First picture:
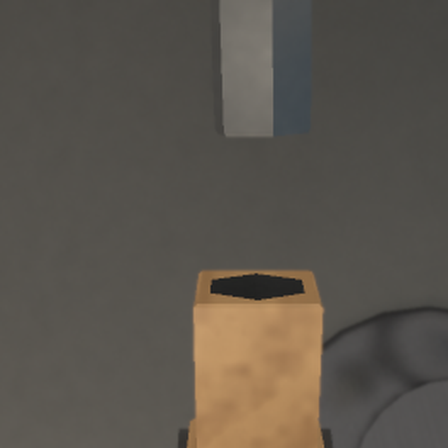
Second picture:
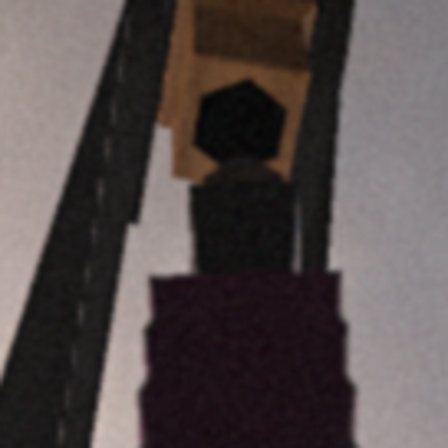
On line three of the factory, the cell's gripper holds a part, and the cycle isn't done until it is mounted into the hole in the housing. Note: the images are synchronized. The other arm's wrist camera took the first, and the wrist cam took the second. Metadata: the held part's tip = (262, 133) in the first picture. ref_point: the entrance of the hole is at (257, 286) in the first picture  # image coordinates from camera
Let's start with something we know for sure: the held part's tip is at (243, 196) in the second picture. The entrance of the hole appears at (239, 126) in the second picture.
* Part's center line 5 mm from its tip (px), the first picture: (261, 77)
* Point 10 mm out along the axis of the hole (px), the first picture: (257, 188)
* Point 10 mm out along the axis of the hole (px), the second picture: (242, 161)
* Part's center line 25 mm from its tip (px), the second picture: (245, 293)
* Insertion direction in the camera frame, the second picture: [0.00, -0.59, 0.80]
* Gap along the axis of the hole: 15.5 mm
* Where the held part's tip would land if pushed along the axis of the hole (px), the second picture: (240, 140)
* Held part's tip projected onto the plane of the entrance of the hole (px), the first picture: (260, 289)
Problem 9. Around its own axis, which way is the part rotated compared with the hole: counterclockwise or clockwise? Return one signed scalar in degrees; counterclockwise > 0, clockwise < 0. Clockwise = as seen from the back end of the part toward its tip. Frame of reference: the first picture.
+11
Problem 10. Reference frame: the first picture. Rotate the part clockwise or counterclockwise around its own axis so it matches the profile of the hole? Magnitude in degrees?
11 degrees clockwise
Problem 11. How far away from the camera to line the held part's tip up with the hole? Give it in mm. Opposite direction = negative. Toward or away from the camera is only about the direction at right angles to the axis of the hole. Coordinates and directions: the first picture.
+1.5
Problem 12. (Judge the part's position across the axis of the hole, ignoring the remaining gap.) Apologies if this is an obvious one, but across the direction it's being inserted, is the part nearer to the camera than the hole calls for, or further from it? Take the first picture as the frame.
nearer
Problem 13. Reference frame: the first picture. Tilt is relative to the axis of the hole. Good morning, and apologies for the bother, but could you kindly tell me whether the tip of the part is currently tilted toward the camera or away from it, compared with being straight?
Toward
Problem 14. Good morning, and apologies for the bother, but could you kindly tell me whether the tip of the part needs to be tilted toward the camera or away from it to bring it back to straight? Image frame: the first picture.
Away
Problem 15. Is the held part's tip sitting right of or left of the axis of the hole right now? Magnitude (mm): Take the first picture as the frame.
0.4 mm right
